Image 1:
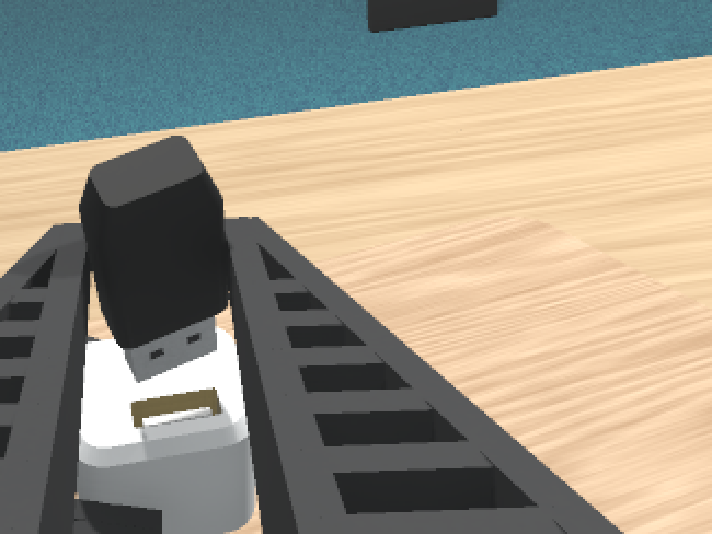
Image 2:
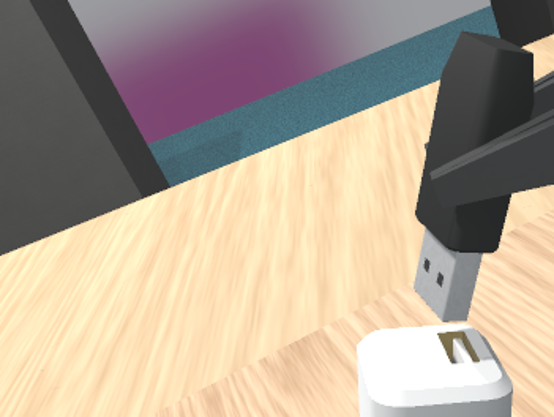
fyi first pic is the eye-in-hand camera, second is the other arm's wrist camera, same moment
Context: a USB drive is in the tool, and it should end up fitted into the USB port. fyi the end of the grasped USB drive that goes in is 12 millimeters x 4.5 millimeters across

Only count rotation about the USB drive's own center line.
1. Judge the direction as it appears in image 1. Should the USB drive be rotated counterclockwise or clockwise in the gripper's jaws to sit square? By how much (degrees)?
Clockwise, 21.5 deg

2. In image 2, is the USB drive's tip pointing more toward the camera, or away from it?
Away

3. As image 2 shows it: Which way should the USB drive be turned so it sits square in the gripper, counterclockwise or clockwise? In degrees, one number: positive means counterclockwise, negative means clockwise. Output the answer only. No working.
-21.5

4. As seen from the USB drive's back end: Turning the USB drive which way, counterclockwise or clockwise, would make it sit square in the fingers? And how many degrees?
Clockwise, 21.5 deg
